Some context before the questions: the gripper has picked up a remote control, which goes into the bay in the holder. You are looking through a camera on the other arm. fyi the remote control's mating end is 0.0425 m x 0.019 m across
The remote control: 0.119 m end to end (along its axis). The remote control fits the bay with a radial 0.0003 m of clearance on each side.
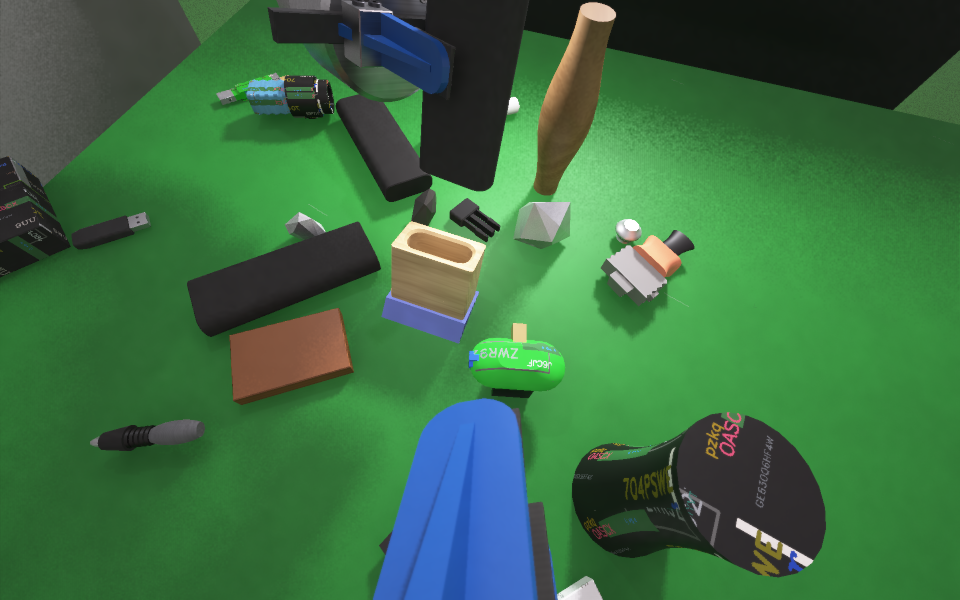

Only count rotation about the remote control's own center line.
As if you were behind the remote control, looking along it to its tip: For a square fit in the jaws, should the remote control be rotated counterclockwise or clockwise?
Clockwise
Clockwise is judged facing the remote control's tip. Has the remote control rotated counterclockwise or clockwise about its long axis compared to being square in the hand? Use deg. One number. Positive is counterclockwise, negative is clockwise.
-25.7
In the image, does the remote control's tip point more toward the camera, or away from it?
Away
